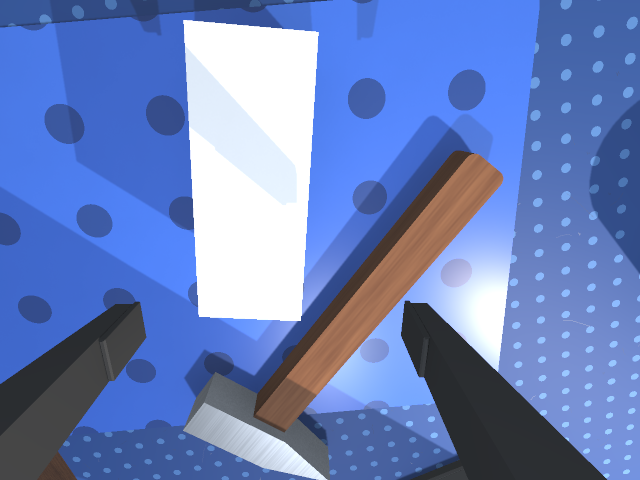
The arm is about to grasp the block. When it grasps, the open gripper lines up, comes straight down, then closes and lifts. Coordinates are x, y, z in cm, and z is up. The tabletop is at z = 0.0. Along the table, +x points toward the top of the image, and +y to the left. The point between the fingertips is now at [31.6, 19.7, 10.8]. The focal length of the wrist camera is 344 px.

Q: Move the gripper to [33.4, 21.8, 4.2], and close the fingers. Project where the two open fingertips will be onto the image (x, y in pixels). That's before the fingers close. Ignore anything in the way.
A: [155, 214] and [328, 215]

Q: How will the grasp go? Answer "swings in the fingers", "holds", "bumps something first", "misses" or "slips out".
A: holds

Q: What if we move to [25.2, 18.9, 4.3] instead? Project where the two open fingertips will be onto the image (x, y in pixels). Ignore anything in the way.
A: [230, 354] and [378, 352]

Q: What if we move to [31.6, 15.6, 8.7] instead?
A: [276, 288] and [492, 287]

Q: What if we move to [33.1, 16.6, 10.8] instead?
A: [238, 277] and [503, 277]

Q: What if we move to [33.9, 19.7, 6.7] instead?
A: [178, 216] and [381, 217]
